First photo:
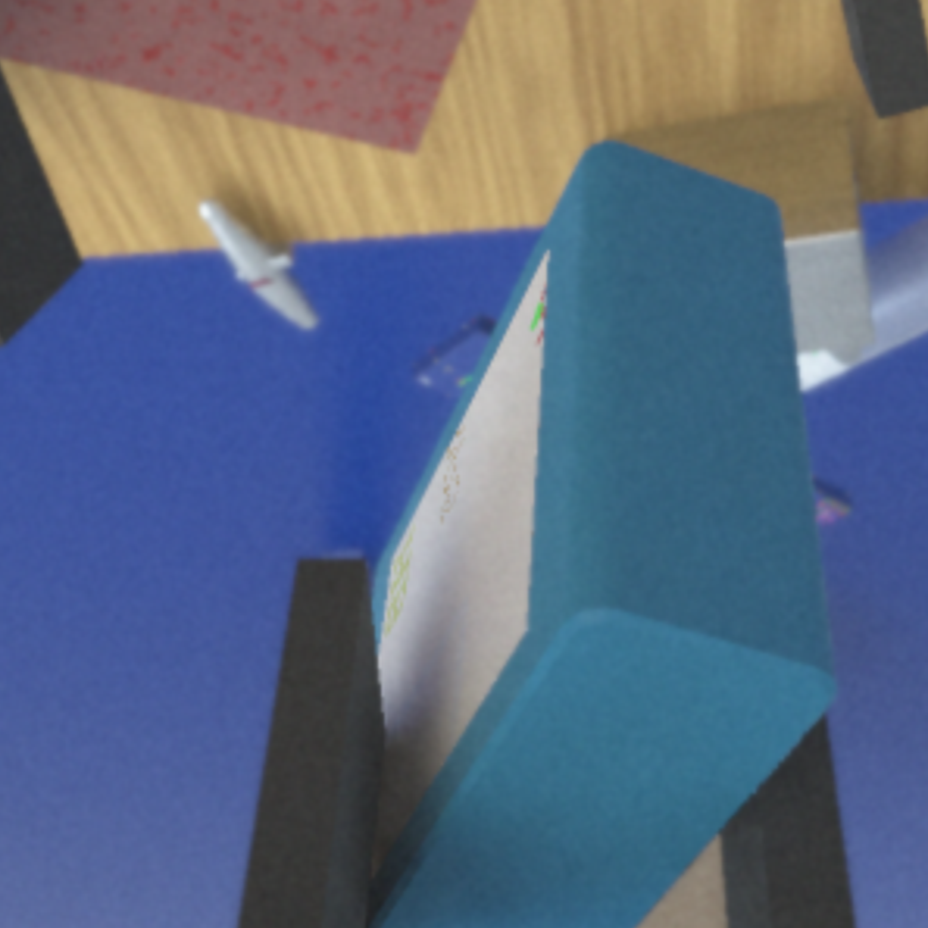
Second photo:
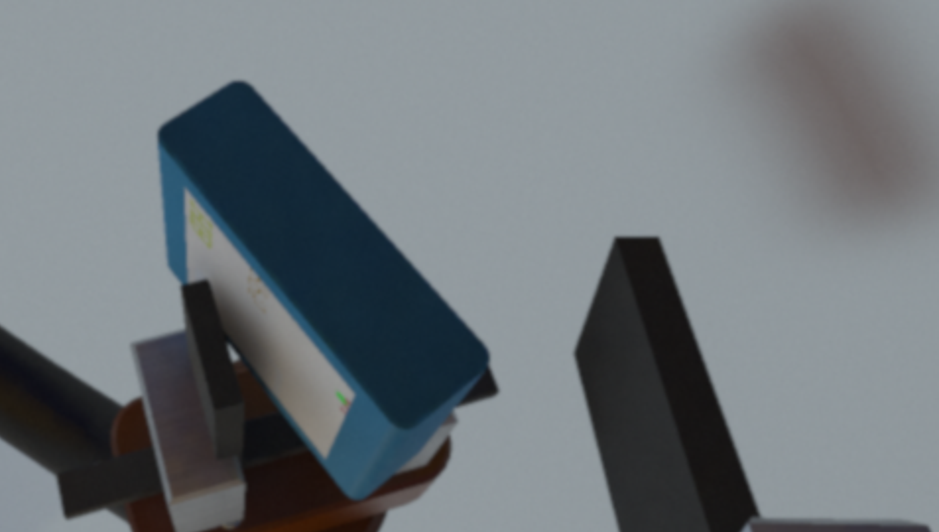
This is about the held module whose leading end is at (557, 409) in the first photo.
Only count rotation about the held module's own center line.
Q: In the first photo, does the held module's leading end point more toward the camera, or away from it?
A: away

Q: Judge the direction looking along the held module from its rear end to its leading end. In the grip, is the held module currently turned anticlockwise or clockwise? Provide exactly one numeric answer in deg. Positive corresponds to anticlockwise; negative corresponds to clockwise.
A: -22

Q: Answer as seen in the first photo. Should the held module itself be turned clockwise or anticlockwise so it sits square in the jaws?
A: anticlockwise
